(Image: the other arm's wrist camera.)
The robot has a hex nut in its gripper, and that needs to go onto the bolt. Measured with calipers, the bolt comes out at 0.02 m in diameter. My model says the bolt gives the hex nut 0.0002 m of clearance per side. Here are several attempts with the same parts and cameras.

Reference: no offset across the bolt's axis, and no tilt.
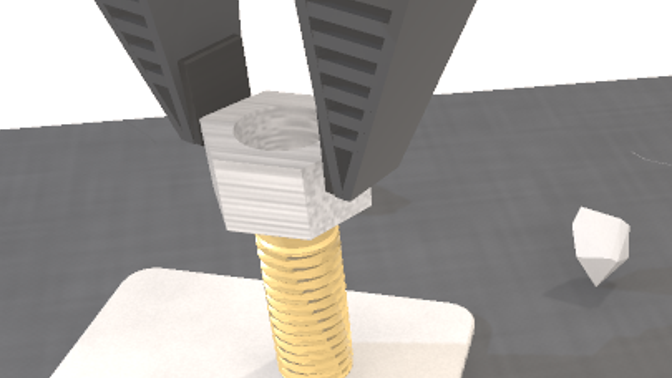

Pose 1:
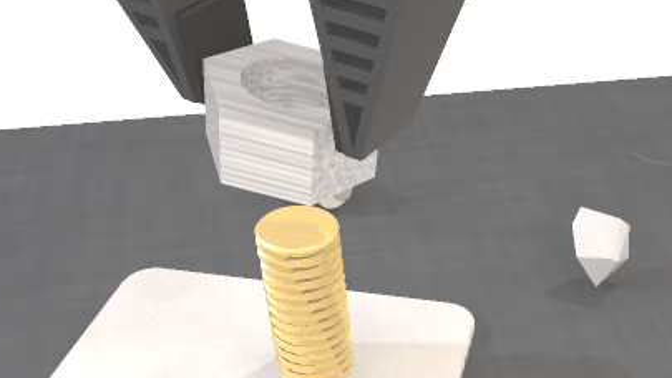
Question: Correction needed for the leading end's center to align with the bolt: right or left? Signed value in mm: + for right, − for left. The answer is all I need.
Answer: -0.9
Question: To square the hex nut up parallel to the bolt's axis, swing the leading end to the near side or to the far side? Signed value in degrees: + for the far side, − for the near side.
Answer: -4
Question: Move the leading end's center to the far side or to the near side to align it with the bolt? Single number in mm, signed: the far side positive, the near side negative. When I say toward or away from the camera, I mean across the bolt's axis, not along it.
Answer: 3.9
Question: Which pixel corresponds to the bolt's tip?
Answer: (296, 226)

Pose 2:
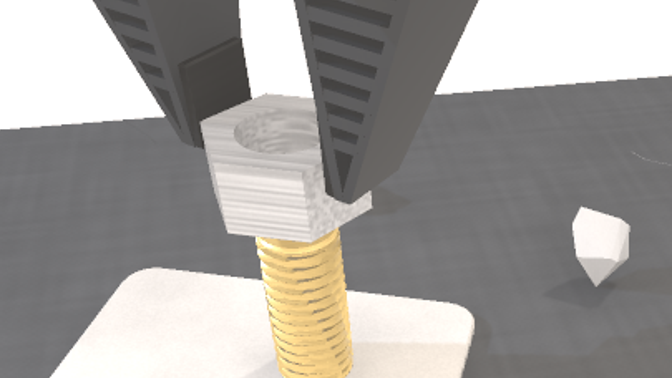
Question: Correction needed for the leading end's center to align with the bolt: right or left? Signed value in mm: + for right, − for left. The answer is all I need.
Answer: 0.0
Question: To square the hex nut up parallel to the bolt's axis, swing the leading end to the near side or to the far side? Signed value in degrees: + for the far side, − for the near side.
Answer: 0
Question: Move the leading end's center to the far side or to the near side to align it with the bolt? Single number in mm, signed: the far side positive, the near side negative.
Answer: 0.0
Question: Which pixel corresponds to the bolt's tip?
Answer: (296, 226)

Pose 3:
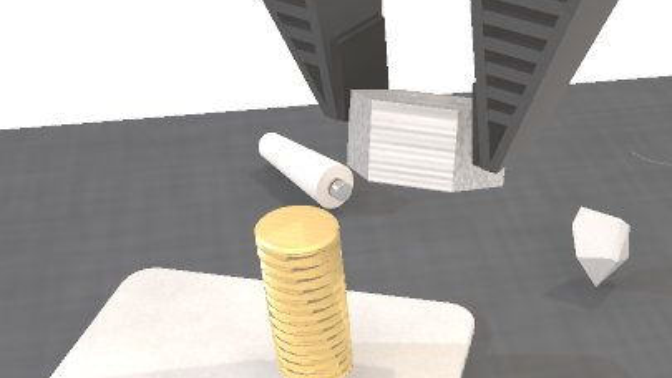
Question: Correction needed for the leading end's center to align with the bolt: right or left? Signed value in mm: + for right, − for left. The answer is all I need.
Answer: -30.4
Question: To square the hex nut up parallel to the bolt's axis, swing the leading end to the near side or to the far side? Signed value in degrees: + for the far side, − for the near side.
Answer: 20
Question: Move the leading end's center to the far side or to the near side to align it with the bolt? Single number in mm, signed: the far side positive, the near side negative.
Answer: -4.1
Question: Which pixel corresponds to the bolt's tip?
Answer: (296, 226)
